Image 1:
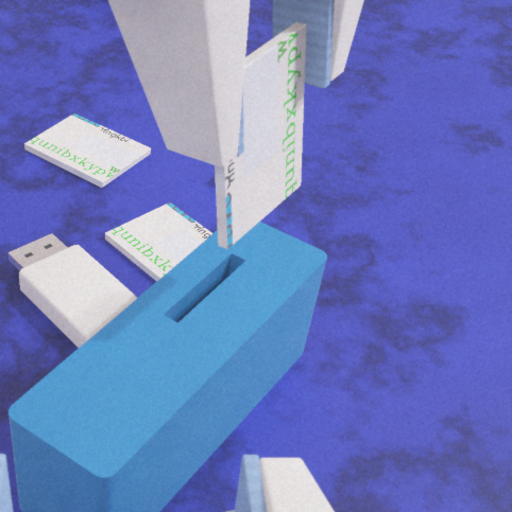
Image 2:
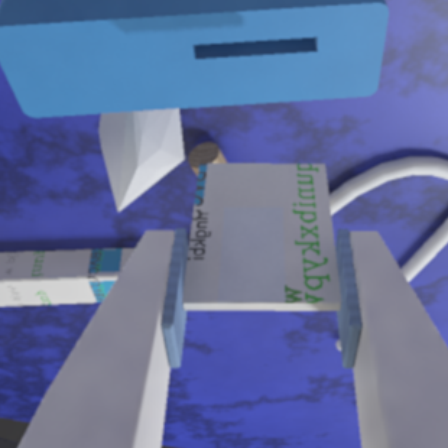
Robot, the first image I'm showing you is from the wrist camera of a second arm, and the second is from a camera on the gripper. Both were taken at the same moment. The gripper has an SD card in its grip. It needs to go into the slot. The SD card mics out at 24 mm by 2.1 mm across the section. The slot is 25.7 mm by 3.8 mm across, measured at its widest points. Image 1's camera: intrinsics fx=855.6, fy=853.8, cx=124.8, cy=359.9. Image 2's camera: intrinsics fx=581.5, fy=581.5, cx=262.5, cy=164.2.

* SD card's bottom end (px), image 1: (260,215)
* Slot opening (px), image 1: (206,286)
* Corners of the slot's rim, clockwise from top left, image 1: (163,314), (231,253), (246,260), (178,322)
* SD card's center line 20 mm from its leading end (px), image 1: (260,118)
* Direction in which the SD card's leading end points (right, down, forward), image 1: [0.11, 0.71, 0.69]
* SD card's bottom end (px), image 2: (262,167)
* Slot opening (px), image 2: (255,48)
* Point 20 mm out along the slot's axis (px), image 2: (260,115)
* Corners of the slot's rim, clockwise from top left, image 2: (192,44), (318,36), (317,51), (195,59)
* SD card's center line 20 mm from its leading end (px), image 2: (262,246)
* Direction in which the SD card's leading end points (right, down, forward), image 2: [0.00, -0.66, 0.75]
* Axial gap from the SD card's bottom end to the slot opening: 24 mm
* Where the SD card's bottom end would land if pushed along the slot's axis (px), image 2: (256,85)
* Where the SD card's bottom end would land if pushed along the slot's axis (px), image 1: (244,308)

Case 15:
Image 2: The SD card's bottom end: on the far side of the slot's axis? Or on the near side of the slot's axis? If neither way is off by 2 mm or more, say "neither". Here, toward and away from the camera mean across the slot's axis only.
Far side

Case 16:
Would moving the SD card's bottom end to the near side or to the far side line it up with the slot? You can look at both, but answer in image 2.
Near side

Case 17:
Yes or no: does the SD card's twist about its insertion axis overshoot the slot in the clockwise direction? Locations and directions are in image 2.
Yes

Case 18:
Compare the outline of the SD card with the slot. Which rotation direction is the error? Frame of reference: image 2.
Clockwise

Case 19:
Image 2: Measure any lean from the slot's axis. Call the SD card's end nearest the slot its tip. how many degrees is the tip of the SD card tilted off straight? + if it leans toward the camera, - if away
-7.7°

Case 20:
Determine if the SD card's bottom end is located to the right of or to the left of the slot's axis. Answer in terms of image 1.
Right

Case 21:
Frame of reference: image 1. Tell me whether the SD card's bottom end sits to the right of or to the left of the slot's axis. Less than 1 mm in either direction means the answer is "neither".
Right
